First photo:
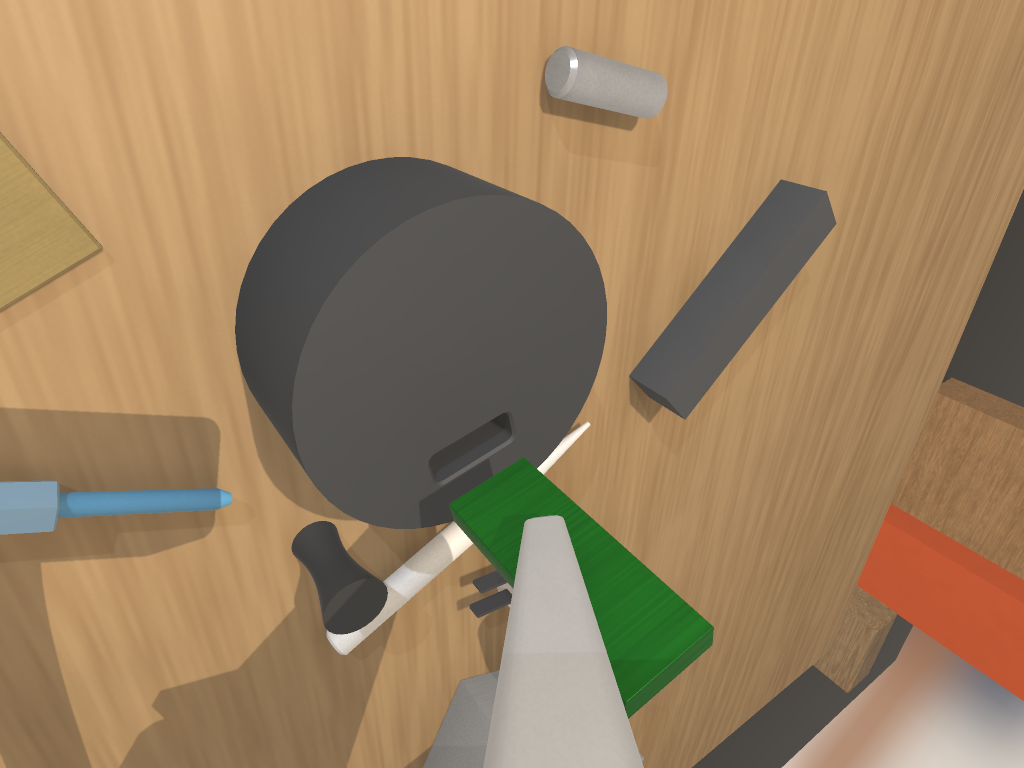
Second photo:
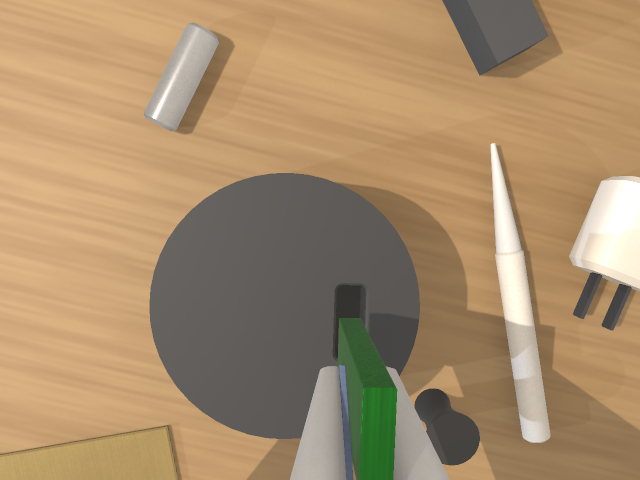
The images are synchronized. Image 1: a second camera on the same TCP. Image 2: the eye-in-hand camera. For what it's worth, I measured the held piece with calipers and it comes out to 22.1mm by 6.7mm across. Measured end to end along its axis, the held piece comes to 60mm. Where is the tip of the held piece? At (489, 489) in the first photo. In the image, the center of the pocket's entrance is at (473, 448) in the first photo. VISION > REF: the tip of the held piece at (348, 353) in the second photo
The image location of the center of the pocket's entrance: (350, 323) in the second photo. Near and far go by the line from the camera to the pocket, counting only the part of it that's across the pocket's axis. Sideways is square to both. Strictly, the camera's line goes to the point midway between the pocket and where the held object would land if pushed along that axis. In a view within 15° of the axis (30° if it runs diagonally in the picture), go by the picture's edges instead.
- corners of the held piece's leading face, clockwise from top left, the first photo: (448, 504), (524, 456), (527, 475), (454, 522)
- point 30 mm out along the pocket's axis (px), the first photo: (543, 513)
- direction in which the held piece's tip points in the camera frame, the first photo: [-0.57, -0.45, 0.68]
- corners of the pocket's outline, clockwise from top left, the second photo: (337, 285), (366, 286), (364, 360), (334, 359)
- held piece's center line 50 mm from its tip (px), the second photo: (371, 421)
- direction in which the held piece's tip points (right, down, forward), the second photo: [-0.06, -0.09, 0.99]
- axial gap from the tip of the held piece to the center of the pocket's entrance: 16.4 mm
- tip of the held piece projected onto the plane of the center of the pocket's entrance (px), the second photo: (344, 339)
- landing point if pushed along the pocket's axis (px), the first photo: (454, 454)
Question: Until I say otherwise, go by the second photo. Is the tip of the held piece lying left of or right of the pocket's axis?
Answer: left
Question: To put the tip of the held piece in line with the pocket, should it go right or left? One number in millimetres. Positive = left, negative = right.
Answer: -2.0
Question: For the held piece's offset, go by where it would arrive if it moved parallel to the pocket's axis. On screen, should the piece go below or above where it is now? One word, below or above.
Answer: above
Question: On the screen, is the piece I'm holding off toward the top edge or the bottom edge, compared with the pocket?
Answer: bottom
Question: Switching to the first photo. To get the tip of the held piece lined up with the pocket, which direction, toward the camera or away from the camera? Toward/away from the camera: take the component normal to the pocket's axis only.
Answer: away
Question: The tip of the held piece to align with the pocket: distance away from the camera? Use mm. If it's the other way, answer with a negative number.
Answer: 3.8
